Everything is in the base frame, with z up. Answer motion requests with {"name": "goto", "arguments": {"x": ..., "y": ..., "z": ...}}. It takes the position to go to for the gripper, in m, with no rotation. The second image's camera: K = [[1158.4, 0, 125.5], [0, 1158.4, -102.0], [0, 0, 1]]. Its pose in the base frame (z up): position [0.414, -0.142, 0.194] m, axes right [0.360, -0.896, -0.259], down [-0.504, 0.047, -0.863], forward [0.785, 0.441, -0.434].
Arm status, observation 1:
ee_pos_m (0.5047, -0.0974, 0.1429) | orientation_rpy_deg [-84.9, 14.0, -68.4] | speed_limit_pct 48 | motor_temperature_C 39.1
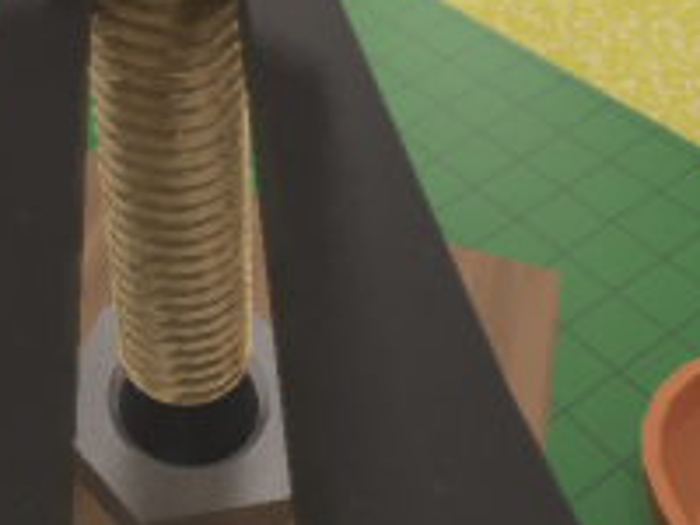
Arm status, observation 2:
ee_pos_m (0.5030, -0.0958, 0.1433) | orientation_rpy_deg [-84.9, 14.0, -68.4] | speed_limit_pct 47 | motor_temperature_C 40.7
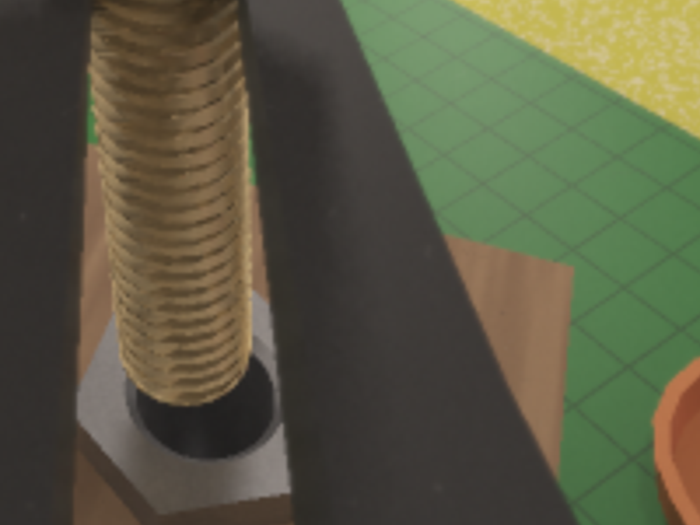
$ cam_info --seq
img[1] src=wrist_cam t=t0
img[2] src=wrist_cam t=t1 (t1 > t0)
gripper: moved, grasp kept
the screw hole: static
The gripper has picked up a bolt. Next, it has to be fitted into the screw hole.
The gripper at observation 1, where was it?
(0.5047, -0.0974, 0.1429)
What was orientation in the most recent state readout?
[-84.9, 14.0, -68.4]
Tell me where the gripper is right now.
(0.5030, -0.0958, 0.1433)
